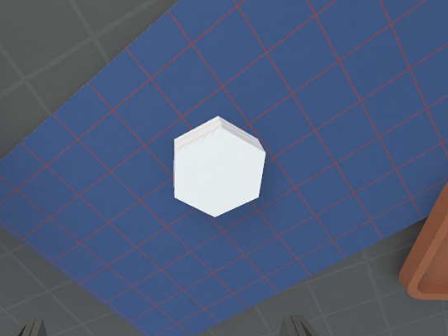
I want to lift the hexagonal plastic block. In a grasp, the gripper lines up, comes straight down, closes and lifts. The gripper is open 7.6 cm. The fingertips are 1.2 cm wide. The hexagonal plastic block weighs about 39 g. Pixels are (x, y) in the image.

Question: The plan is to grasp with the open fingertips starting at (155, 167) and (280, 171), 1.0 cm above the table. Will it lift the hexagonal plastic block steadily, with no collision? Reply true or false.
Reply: true
